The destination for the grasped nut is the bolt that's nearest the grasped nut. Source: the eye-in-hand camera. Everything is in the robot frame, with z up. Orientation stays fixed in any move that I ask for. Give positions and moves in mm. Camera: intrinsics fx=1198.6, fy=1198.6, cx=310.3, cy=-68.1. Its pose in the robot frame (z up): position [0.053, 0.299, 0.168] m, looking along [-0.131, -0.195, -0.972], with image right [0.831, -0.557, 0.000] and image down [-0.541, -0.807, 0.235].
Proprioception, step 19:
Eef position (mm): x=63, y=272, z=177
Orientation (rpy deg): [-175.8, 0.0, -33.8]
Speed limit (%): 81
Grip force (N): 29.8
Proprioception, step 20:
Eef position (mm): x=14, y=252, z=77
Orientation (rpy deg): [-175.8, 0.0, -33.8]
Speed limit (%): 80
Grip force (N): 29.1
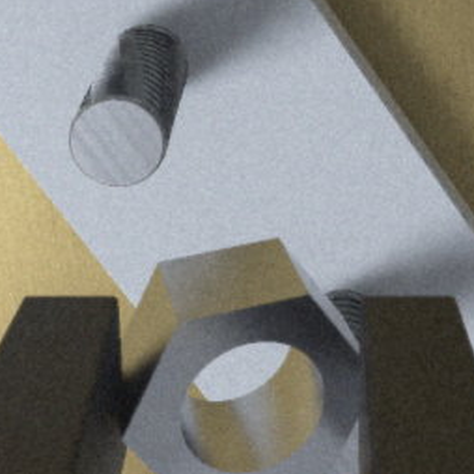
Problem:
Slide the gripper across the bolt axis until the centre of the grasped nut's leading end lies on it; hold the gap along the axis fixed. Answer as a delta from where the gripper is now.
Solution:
x=-10, y=13, z=0
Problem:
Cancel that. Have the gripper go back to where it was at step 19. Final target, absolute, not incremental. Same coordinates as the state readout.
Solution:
x=63, y=272, z=177
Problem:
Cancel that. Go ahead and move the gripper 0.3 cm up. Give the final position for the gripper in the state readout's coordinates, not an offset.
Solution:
x=14, y=252, z=80
